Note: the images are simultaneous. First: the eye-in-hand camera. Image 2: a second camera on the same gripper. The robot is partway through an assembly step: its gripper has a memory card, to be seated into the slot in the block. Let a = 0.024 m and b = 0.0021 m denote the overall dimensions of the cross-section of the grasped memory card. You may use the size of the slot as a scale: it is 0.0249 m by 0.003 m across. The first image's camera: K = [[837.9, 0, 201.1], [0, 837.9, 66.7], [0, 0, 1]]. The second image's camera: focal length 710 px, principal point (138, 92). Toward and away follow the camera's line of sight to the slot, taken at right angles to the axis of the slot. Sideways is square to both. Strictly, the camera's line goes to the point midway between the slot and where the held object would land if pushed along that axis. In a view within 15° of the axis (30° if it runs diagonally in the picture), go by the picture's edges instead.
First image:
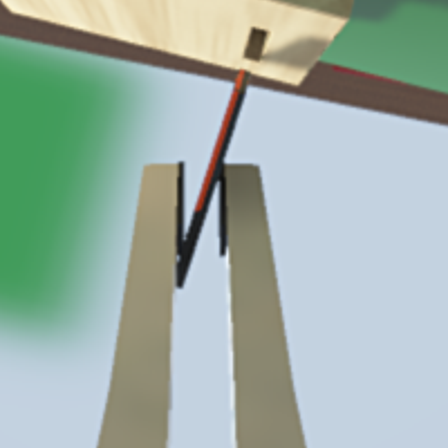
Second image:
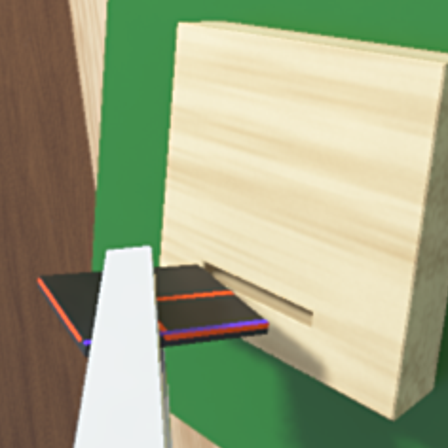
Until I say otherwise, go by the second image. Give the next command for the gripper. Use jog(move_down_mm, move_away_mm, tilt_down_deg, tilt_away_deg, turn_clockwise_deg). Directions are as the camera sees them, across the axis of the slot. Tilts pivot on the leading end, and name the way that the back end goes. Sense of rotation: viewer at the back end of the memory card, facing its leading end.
jog(1.1, -0.1, 14, -13, 0)

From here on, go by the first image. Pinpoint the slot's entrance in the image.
(256, 46)

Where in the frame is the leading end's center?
(242, 79)

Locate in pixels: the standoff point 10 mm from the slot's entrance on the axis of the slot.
(241, 106)

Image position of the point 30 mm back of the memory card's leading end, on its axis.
(188, 248)

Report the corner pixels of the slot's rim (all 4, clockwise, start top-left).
(252, 27), (272, 32), (259, 62), (243, 58)

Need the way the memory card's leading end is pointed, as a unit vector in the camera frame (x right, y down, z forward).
[0.30, -0.94, -0.15]

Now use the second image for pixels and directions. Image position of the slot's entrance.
(253, 292)

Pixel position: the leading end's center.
(230, 295)

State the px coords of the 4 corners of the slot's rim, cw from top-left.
(203, 261), (312, 312), (310, 328), (202, 275)

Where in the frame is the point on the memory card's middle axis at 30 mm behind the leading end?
(71, 311)

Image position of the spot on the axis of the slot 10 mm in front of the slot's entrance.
(217, 308)

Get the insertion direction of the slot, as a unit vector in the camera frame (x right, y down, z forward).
[0.73, -0.08, 0.68]

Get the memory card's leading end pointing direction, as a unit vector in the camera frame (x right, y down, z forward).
[0.91, 0.04, 0.42]

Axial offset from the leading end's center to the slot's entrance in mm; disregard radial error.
5.7 mm

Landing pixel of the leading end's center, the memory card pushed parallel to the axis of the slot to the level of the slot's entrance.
(250, 287)

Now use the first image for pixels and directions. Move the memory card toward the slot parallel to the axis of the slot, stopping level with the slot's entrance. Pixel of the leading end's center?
(251, 46)
